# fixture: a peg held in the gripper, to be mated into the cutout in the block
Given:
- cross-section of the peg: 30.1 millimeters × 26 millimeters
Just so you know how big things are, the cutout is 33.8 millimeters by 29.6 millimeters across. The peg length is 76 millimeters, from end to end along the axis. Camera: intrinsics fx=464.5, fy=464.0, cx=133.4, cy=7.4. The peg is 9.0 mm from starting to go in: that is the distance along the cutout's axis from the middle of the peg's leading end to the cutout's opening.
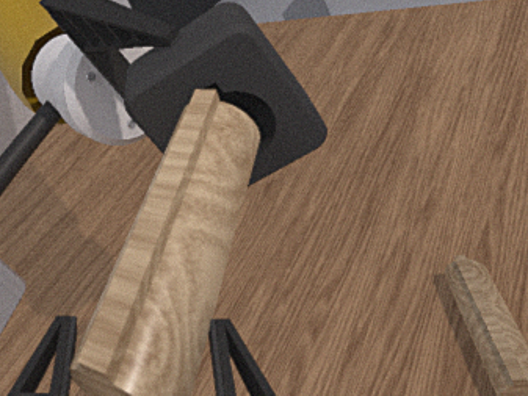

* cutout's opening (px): (233, 127)
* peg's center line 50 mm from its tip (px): (165, 280)
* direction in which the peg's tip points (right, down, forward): [0.40, -0.58, 0.71]
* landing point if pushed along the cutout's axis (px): (215, 112)
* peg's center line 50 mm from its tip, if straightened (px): (250, 260)

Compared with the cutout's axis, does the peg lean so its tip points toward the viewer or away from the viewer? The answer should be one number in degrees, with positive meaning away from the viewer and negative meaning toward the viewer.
-11

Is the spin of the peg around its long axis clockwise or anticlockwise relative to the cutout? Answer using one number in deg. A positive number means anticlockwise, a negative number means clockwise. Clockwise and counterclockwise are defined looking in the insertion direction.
-20

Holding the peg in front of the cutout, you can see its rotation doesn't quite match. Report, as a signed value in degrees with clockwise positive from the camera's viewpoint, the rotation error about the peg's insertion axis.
+20 degrees

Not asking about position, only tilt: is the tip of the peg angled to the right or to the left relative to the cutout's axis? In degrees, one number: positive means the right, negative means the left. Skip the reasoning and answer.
26

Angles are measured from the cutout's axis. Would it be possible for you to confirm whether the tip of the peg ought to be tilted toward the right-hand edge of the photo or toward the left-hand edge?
It ought to be tilted toward the left-hand edge.

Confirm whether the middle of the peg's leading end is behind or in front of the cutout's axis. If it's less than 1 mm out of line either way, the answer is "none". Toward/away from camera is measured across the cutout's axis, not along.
in front
